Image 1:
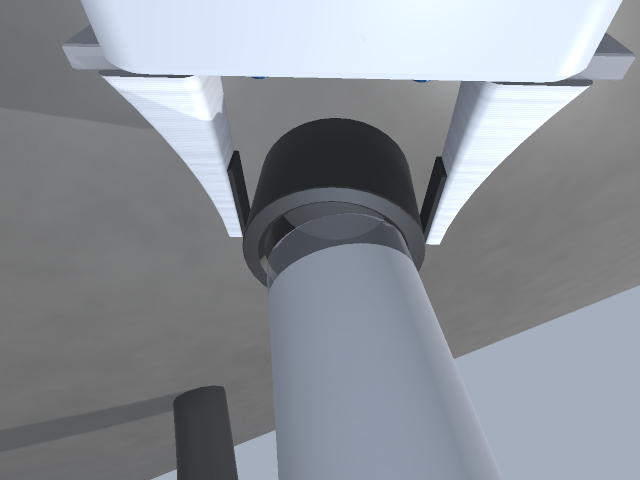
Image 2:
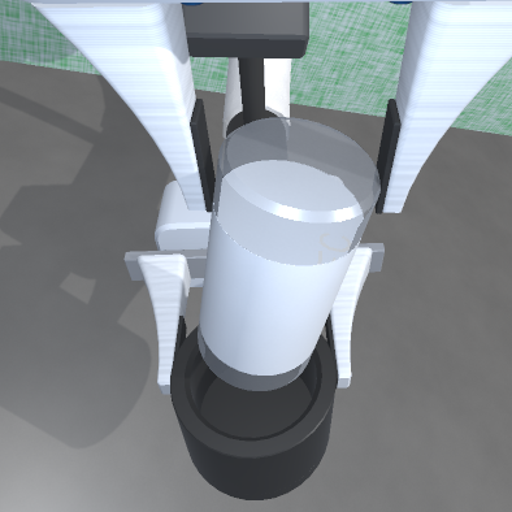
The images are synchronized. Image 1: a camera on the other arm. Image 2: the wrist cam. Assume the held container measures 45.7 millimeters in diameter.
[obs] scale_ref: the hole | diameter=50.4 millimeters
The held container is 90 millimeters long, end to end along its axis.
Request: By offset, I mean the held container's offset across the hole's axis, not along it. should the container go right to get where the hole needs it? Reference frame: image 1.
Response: no
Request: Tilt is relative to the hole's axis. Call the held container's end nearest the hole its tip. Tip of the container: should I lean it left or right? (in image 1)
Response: Right.
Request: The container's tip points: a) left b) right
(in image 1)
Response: a
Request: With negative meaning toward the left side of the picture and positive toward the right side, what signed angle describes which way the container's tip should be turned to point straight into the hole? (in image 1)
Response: +11°
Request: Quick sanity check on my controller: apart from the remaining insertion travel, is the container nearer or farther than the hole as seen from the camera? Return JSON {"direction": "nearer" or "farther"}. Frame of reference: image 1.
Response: {"direction": "nearer"}
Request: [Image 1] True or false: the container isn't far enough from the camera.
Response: True
